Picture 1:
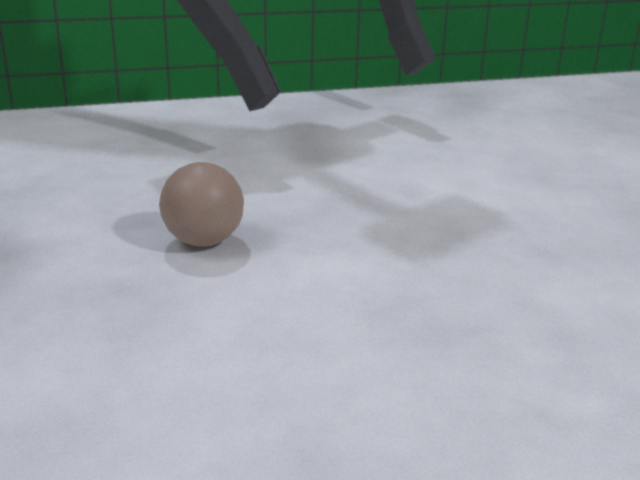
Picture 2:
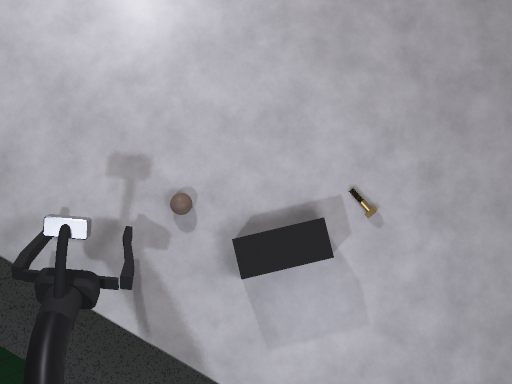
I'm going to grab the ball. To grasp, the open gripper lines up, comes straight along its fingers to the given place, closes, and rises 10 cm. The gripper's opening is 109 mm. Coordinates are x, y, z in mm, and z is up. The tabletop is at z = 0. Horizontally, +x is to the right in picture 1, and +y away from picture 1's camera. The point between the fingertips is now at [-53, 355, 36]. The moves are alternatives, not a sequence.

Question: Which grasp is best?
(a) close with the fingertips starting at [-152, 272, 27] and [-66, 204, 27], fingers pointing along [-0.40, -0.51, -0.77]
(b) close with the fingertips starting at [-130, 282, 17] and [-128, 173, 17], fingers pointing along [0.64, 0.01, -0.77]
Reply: (b)
